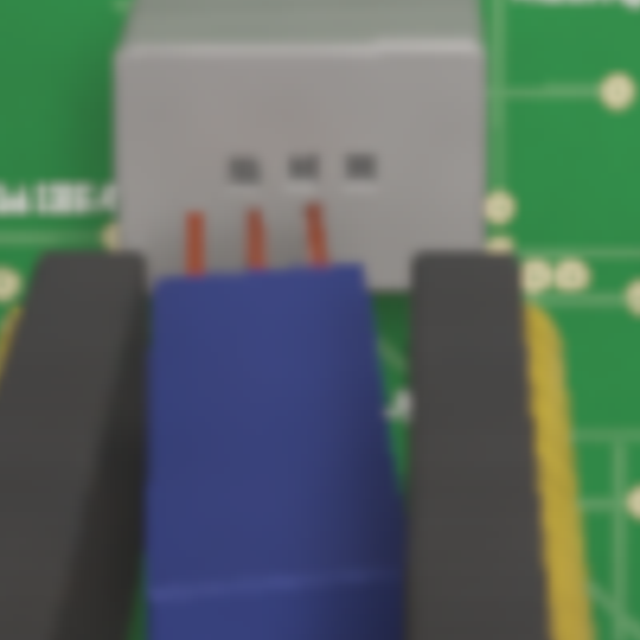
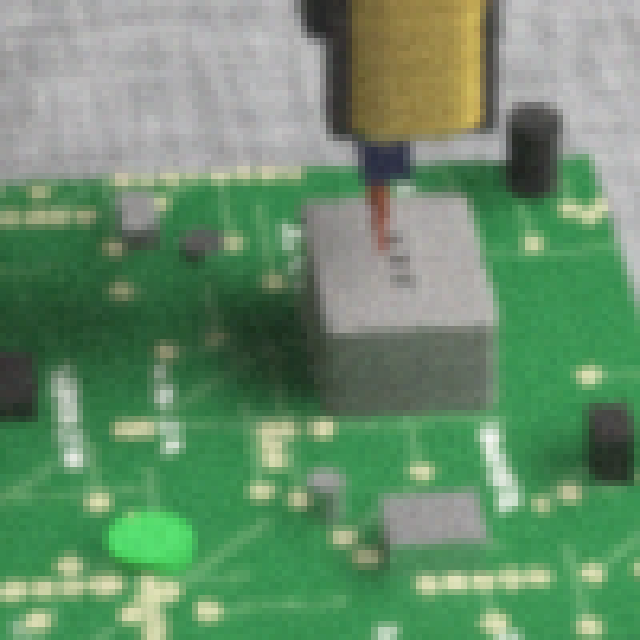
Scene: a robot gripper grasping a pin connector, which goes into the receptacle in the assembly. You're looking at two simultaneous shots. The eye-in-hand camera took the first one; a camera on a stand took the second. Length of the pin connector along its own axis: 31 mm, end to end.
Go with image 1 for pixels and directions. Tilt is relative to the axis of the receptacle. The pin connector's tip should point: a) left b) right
b

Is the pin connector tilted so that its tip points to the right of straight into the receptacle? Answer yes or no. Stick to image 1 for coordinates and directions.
no

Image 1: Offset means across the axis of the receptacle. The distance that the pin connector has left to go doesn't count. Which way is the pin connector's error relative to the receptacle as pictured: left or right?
Left

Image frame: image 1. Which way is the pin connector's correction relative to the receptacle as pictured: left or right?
Right

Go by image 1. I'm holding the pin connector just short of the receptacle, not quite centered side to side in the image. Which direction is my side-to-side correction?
Rightward.

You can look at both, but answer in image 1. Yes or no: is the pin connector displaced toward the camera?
No

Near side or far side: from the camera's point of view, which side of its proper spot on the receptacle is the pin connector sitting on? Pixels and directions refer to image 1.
Far side

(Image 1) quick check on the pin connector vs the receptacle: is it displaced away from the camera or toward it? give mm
away from the camera, 1.8 mm
